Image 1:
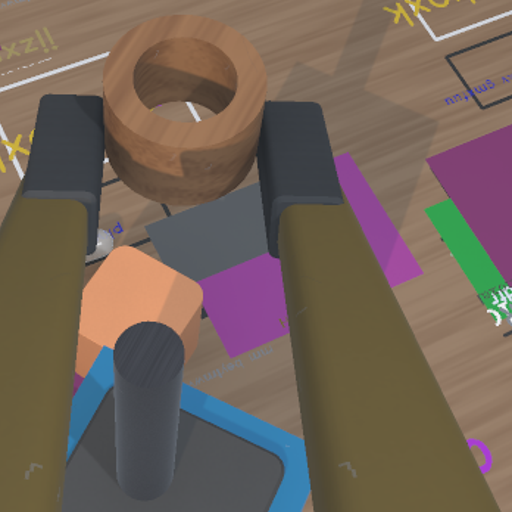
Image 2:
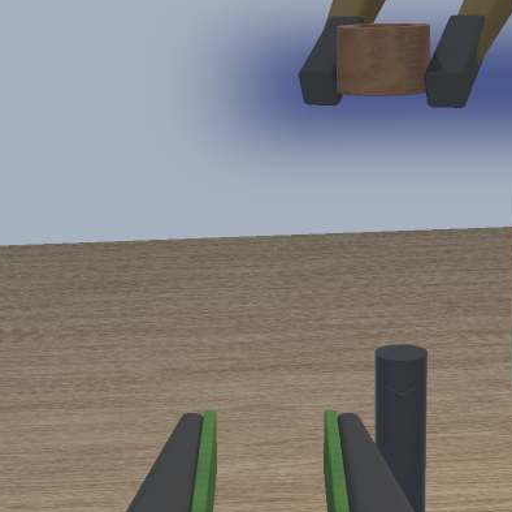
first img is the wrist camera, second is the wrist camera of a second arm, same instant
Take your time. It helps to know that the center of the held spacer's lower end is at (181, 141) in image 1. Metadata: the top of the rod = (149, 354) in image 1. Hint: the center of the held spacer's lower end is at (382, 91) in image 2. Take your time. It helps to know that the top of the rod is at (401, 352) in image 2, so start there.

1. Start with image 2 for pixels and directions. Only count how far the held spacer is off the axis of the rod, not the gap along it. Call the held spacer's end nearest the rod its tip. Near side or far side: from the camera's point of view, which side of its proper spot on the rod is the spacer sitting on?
Near side
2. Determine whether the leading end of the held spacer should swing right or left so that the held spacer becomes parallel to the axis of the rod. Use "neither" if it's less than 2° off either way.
neither
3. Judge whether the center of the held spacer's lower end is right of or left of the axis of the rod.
left
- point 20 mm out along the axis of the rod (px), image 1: (151, 298)
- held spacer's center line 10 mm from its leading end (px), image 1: (184, 93)
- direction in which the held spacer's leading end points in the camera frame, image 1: [-0.11, 0.53, 0.84]
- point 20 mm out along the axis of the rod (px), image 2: (401, 262)
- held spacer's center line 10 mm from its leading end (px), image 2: (383, 40)
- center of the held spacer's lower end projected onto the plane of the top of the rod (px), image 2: (382, 356)
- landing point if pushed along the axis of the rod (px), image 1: (168, 331)
